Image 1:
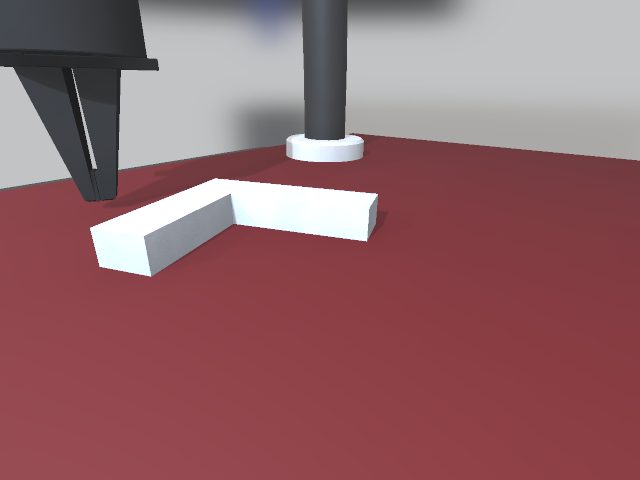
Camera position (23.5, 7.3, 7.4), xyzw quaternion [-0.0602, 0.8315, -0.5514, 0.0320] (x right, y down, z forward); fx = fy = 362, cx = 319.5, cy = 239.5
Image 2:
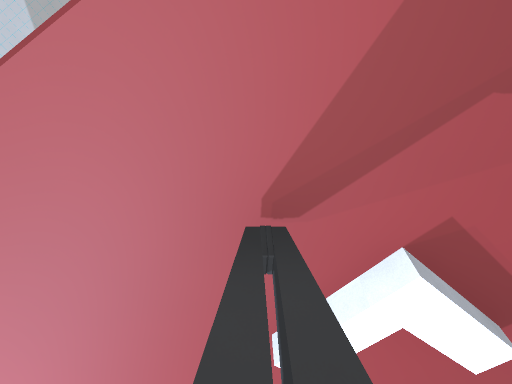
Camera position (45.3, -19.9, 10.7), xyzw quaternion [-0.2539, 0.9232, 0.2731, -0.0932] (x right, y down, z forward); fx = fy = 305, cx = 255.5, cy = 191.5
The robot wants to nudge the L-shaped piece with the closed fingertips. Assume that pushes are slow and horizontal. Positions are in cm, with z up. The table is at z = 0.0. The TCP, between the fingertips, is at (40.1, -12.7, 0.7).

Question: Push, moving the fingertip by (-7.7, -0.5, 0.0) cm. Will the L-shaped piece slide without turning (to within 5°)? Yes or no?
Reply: No

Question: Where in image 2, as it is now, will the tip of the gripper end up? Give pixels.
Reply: (397, 284)

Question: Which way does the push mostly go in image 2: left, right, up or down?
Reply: right

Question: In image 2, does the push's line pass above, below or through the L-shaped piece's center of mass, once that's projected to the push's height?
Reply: Above it
